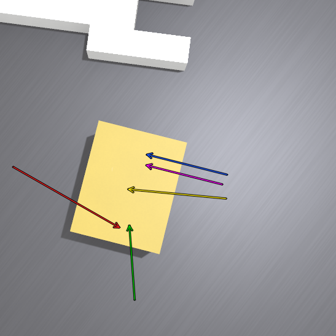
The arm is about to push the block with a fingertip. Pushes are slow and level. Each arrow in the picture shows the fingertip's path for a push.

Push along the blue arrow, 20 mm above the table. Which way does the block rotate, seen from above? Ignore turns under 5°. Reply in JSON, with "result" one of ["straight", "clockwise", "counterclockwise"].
{"result": "counterclockwise"}
